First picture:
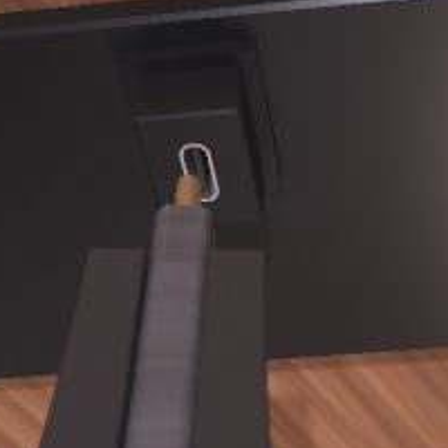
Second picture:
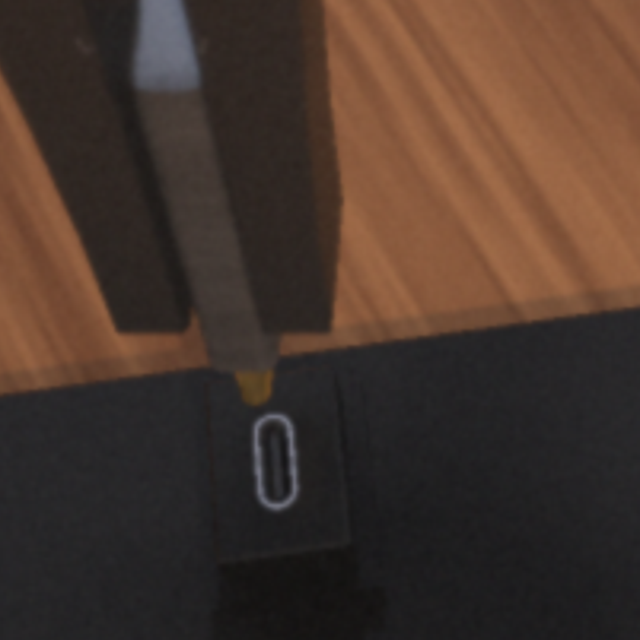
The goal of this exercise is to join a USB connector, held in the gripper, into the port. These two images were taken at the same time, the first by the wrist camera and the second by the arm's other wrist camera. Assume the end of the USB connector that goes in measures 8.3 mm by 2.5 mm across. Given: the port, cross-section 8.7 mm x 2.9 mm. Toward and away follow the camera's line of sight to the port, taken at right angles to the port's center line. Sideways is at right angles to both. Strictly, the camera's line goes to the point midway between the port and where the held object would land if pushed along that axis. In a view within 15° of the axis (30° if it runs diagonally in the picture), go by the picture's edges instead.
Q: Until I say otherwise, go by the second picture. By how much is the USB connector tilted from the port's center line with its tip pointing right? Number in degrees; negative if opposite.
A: -5

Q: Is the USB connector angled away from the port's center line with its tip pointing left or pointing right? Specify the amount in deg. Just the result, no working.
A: left, 5°

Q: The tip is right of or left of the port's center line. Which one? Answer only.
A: right

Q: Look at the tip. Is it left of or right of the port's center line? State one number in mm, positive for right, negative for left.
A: 2.0

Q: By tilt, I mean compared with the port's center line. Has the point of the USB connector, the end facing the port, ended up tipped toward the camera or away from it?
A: Toward the camera

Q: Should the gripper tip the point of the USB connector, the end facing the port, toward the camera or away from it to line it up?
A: Away from it

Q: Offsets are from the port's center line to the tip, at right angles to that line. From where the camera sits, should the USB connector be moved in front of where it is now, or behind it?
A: in front

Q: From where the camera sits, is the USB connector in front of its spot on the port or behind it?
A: behind

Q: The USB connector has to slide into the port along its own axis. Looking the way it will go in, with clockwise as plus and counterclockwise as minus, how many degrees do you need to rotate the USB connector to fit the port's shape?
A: -8°
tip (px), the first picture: (189, 204)
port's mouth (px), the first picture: (199, 173)
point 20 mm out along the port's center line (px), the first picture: (187, 298)
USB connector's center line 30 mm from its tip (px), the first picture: (170, 387)
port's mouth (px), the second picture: (275, 460)
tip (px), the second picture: (259, 366)
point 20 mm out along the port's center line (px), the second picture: (239, 381)
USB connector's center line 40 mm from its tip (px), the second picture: (187, 80)
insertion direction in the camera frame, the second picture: [0.01, 0.44, 0.90]
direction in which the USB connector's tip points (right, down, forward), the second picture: [0.00, 0.58, 0.82]
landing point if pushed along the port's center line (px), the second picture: (277, 409)
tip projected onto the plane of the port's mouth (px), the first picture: (196, 140)
